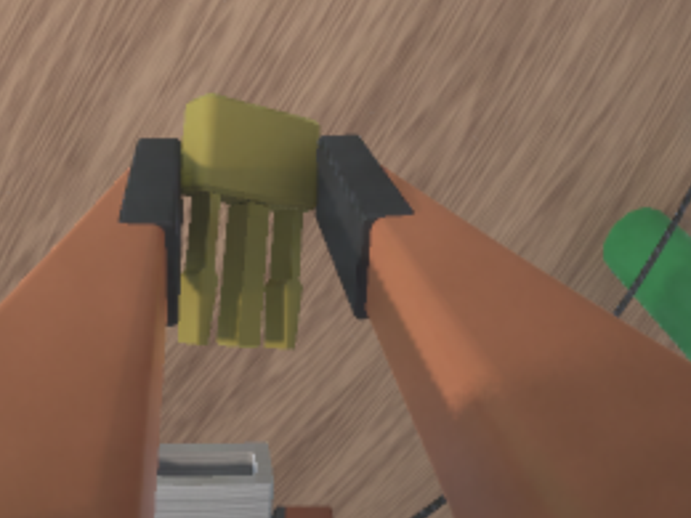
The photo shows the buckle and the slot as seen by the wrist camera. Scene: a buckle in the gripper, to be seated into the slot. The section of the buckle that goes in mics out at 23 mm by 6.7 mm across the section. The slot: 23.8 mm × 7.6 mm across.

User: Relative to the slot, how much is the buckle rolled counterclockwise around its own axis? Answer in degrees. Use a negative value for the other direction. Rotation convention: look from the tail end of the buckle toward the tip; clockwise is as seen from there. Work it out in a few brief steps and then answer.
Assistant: Across its tip, its midline runs from (186, 343) to (284, 348)
Matched to the slot, that would run from (178, 341) to (296, 349)
So it's rolled about 30° counterclockwise
Answer: 30

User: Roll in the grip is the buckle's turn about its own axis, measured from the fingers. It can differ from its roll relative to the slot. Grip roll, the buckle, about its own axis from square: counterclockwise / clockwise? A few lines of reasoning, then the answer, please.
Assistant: Across its tip, its midline runs from (186, 343) to (284, 348)
Square in the fingers, that would run from (178, 341) to (296, 349)
So it's rolled about 32° counterclockwise
Answer: Counterclockwise

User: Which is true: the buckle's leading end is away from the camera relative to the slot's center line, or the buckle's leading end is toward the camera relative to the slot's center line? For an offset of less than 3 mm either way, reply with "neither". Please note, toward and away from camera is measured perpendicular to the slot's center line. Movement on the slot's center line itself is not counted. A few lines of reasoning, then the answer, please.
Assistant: Tip at (237, 346), slot at (189, 463)
Gap along the axis ≈ 22.8 mm
Pushed straight in, it lands at (236, 445)
Its miss has a component of 18.5 px away from the camera
Scale that way ≈ 3.1 px/mm
Offset = 18.5 / 3.1 = 6.0 mm
Answer: Away

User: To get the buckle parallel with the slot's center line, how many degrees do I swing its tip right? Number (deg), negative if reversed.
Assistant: 5

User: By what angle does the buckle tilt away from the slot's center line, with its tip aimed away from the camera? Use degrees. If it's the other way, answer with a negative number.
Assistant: -28

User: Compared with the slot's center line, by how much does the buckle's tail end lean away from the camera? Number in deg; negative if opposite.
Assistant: 28

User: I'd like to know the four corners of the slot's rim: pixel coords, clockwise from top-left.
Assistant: (124, 450), (254, 450), (257, 474), (120, 475)

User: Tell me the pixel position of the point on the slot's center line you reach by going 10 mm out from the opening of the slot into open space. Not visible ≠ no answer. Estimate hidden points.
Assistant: (188, 422)

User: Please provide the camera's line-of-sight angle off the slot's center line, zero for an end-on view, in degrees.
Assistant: 51 degrees
